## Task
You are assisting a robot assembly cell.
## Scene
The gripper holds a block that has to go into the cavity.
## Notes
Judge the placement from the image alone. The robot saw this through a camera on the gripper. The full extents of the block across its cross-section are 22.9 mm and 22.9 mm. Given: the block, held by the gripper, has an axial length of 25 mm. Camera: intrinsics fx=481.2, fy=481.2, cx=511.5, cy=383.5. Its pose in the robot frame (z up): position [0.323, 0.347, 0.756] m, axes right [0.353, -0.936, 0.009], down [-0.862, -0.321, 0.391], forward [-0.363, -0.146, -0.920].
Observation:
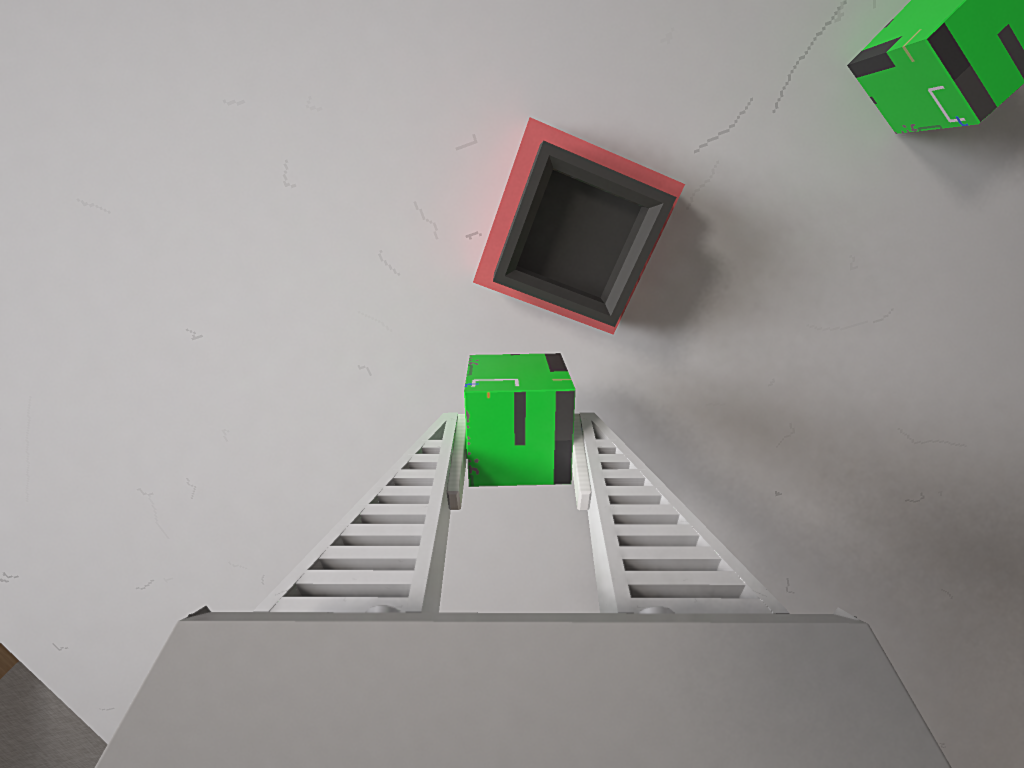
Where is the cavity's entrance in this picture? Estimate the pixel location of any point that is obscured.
(581, 240)
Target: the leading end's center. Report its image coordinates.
(515, 395)
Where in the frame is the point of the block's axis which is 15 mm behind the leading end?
(518, 420)
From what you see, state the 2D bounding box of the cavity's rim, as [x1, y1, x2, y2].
[515, 168, 651, 305]
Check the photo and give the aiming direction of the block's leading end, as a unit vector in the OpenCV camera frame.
[-0.03, -0.36, 0.93]
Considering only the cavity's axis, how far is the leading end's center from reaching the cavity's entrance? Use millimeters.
Unclear from nearly end-on: about 0 to 5 mm. A look from the side would settle it.
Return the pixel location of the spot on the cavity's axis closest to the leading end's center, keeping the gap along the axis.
(582, 241)
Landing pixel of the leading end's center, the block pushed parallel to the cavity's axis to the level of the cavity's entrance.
(515, 394)
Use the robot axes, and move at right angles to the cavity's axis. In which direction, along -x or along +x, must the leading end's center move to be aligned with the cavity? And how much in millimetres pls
42 mm +x
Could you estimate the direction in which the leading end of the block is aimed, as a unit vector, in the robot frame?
[-0.04, 0.01, -1.00]
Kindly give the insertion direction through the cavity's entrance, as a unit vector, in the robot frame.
[0.00, 0.00, -1.00]
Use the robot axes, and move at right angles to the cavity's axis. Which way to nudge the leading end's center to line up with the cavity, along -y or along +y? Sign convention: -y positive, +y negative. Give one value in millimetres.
1
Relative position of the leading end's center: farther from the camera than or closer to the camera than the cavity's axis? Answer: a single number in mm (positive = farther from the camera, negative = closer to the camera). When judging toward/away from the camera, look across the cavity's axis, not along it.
33
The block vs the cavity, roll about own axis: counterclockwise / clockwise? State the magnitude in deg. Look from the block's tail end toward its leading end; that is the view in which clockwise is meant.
21 degrees counterclockwise
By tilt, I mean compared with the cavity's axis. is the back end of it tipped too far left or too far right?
right
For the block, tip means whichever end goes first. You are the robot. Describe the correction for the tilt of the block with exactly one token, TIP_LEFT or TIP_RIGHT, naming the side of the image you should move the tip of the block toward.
TIP_RIGHT
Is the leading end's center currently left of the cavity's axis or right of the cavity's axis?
Left
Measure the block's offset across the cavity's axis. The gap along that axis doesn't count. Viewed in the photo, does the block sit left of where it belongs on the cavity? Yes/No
Yes
